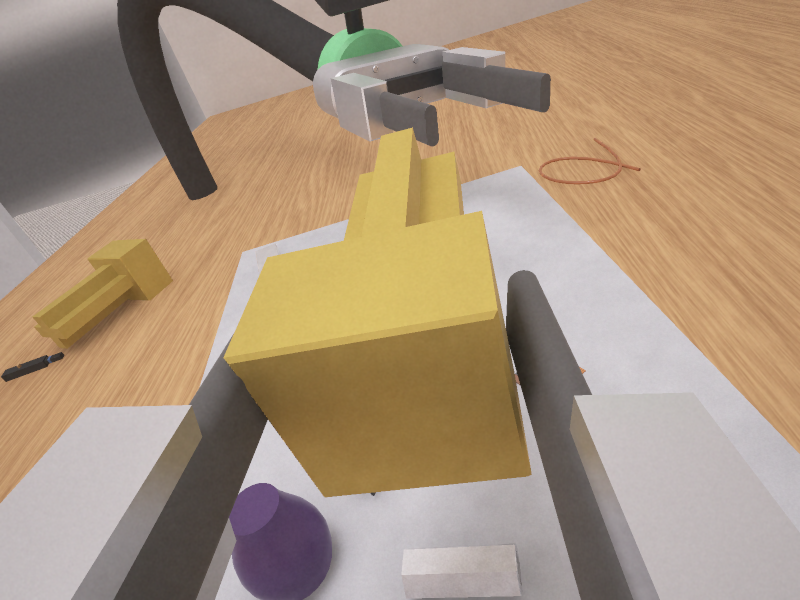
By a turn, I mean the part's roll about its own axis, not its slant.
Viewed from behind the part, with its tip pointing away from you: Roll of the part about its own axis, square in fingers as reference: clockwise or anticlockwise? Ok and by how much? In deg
11.8° anticlockwise

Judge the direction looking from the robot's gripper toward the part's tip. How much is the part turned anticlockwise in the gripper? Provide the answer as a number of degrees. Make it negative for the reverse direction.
11.8

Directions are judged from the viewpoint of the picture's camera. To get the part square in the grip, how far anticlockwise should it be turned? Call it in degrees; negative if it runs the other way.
-11.8
